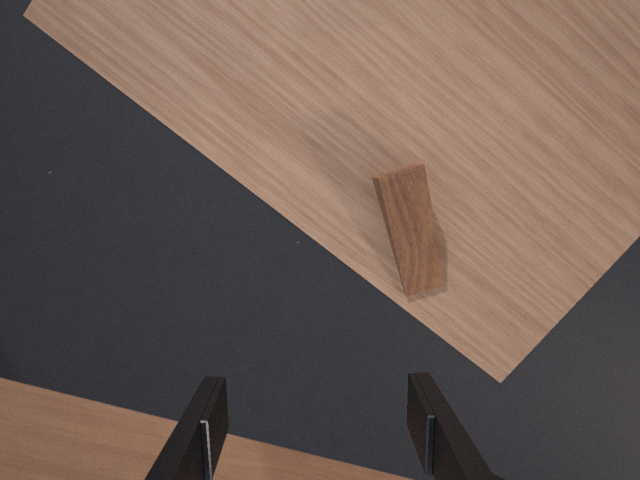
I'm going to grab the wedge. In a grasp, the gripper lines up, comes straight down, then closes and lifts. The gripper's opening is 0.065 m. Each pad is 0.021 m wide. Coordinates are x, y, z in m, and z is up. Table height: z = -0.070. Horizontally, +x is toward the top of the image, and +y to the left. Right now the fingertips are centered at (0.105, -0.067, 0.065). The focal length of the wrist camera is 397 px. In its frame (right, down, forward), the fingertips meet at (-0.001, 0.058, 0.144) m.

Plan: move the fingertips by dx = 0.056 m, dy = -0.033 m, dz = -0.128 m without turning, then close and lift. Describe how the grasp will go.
A finger hits the wedge on the way in.

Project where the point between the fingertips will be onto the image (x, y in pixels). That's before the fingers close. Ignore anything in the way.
(365, 207)

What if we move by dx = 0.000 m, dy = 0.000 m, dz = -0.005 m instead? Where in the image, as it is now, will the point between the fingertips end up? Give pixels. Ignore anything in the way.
(317, 392)

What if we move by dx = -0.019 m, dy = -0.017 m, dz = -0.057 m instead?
(350, 368)

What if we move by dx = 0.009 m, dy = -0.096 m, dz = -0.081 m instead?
(487, 299)

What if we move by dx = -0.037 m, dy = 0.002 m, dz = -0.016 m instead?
(313, 457)
